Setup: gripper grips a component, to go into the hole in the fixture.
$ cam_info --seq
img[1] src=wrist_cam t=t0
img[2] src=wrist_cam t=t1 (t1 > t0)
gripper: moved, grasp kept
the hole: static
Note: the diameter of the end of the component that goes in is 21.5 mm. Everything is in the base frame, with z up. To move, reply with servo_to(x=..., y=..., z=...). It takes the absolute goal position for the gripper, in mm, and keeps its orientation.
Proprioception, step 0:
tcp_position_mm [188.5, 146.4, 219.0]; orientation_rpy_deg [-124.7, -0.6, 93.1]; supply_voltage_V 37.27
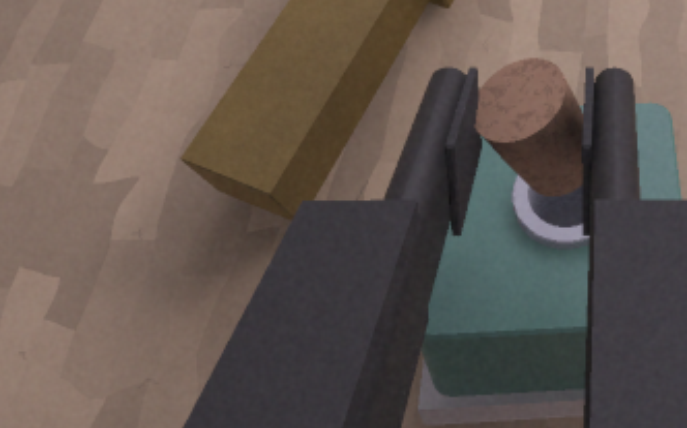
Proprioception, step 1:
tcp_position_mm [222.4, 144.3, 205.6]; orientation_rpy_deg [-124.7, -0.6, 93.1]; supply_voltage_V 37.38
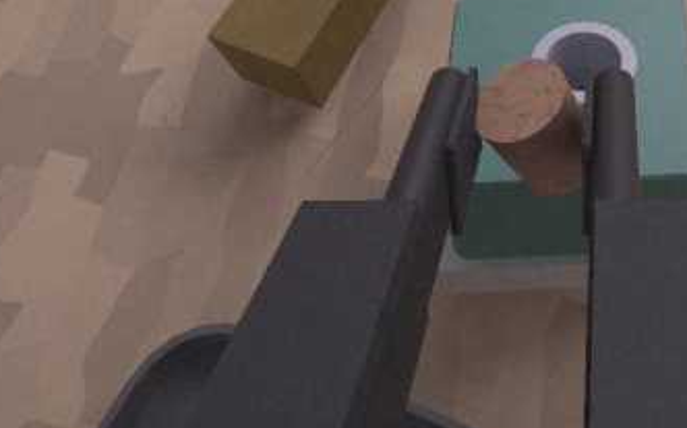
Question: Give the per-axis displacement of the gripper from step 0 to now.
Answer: [33.9, -2.1, -13.4]

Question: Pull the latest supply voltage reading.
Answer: 37.38 V
